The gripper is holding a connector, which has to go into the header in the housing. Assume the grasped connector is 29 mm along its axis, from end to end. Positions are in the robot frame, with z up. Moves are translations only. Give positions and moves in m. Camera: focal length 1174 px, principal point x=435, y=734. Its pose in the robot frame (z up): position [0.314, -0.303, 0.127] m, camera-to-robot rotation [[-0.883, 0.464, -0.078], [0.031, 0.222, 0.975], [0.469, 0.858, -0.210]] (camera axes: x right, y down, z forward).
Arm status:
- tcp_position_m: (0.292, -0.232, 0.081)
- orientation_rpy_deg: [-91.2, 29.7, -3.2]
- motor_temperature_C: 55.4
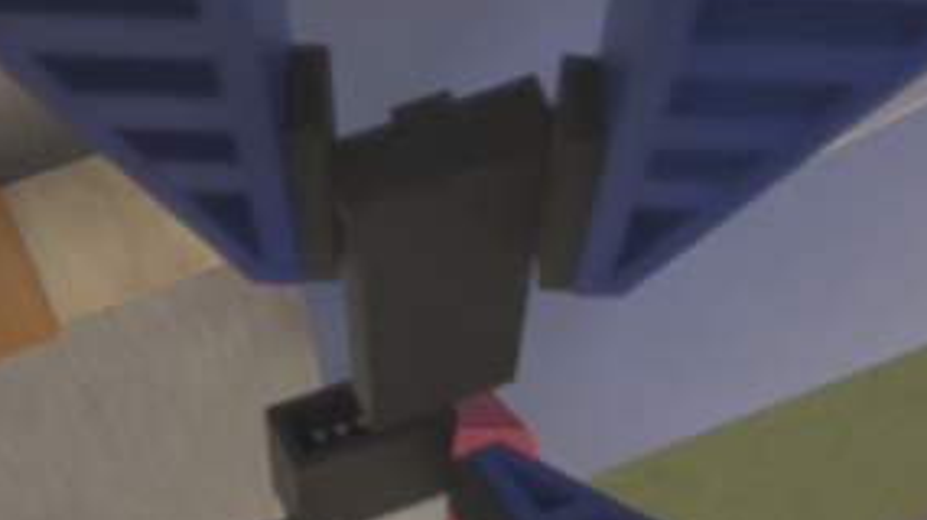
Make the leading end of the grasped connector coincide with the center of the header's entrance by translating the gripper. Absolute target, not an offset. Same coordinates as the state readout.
(0.298, -0.228, 0.078)
